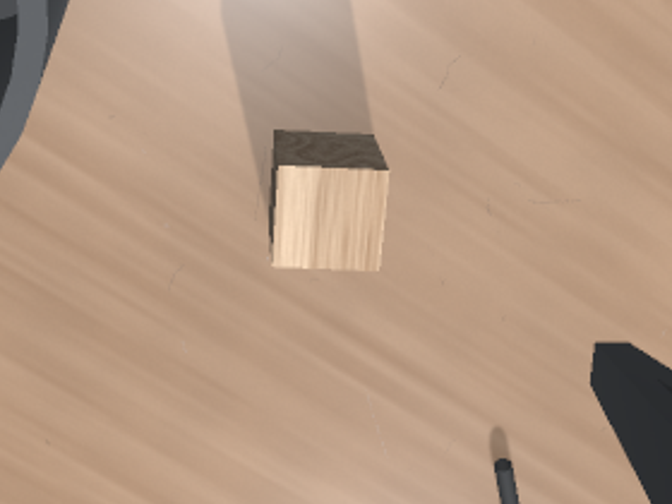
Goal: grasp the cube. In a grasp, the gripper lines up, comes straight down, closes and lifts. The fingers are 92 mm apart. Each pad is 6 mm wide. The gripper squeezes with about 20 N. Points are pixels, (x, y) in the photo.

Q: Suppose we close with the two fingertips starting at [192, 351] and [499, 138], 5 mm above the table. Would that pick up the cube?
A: No.
